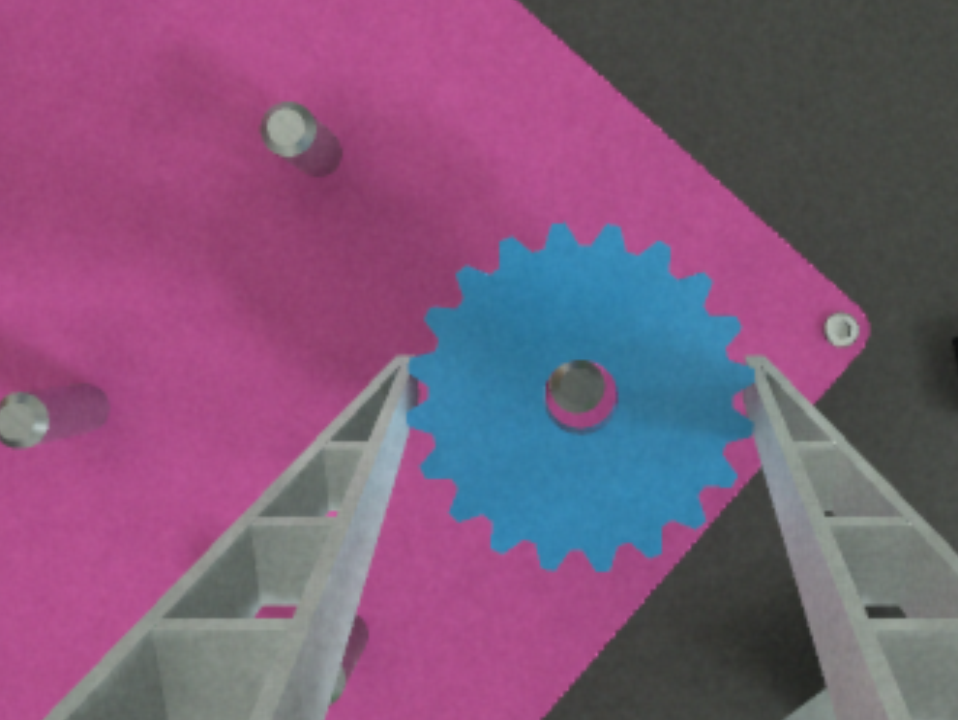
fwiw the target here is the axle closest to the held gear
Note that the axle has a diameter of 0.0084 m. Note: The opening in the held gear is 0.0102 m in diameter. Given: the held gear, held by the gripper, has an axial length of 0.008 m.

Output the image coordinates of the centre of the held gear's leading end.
[580, 392]
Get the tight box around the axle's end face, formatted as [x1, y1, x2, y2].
[559, 368, 596, 404]
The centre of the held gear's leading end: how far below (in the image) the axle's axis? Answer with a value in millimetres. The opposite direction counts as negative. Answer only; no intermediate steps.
0.3
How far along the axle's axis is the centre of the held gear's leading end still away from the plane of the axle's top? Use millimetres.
Hard to tell from nearly end-on: roughly 2 to 19 mm. A side view would help.
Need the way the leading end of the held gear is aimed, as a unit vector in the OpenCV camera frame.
[0.00, 0.01, 1.00]
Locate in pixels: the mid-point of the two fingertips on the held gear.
[580, 376]
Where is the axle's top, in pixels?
[578, 386]
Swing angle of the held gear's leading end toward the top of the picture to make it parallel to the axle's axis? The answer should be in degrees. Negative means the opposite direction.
-1
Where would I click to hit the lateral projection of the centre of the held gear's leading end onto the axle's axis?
[581, 390]
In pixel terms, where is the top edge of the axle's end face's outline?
[578, 368]
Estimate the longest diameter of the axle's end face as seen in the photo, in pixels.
37 px
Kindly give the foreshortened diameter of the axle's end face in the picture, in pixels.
36 px
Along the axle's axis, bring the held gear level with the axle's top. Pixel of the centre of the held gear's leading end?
[577, 388]
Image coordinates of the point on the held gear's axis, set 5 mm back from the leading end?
[580, 395]
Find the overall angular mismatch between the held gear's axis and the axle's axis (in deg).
3°
